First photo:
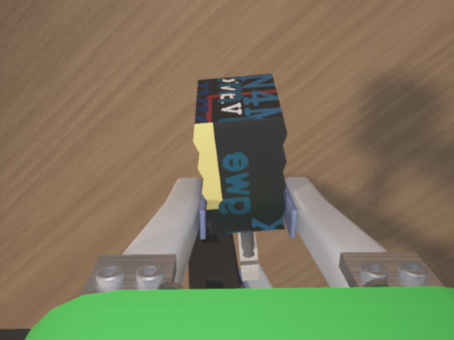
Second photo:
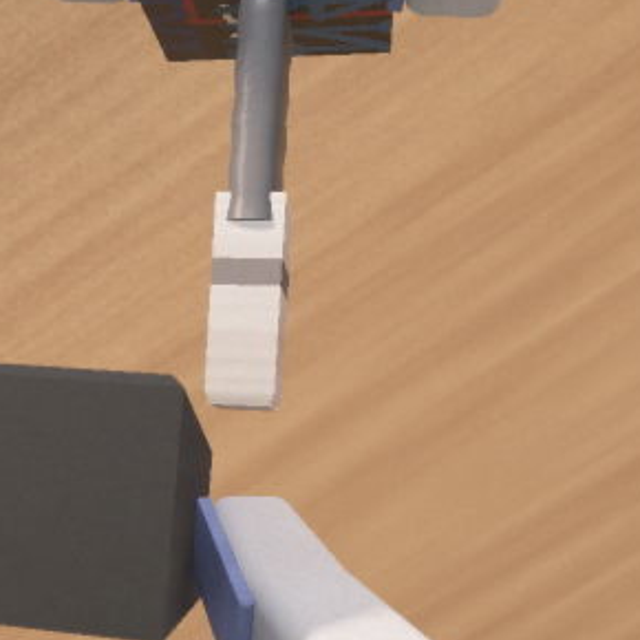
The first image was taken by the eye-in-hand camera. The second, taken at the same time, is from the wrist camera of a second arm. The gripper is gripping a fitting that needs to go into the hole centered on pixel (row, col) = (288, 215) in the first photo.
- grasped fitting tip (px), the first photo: (249, 270)
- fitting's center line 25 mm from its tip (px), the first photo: (246, 233)
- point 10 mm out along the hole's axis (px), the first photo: (213, 273)
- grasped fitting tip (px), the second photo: (243, 407)
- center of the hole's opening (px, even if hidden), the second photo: (88, 396)
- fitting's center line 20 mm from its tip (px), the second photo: (254, 220)
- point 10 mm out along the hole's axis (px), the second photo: (97, 301)
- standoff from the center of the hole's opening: 0.7 mm
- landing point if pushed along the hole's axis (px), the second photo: (243, 414)
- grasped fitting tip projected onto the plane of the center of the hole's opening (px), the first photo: (249, 271)
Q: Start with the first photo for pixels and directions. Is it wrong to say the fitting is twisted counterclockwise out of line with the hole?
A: Yes
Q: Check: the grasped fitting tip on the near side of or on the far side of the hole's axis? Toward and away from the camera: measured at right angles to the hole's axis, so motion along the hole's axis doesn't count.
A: far side
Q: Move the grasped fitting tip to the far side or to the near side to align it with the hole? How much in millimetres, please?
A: 7.0 mm to the near side
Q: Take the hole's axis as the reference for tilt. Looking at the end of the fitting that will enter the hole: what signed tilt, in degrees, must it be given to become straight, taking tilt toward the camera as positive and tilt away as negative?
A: 3°
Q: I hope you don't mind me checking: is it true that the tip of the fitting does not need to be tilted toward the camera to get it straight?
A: No
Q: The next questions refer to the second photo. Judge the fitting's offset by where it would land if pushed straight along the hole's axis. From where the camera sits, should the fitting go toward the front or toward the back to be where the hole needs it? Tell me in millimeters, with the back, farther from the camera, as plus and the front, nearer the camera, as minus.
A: -5.0 mm
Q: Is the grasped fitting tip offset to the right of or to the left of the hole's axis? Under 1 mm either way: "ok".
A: right
